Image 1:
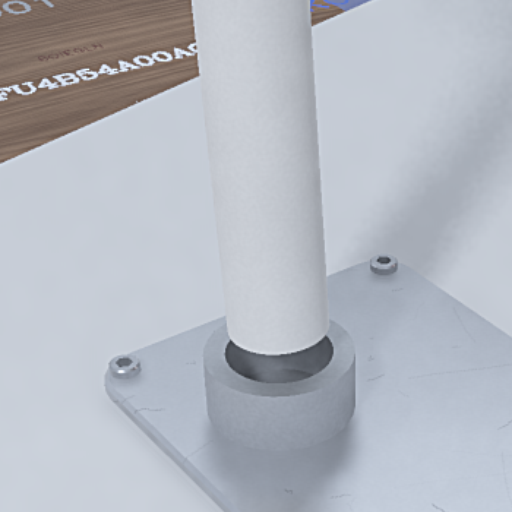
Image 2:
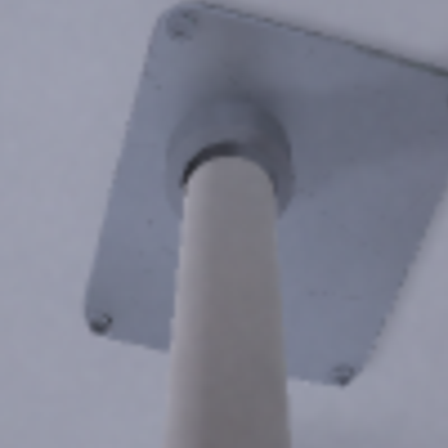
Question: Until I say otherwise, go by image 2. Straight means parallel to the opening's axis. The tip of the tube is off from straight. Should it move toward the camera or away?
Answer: toward
